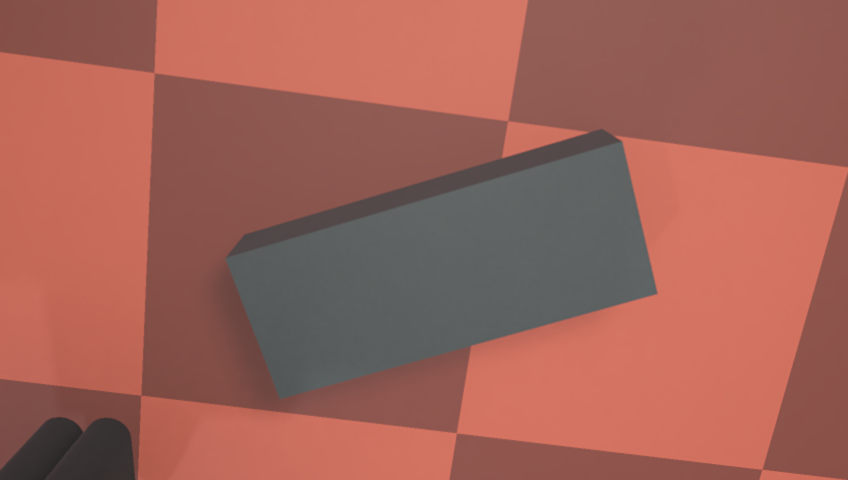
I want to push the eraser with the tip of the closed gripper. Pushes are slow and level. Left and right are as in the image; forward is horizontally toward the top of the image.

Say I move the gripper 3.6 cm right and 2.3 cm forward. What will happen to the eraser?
It slides along with almost no turn.
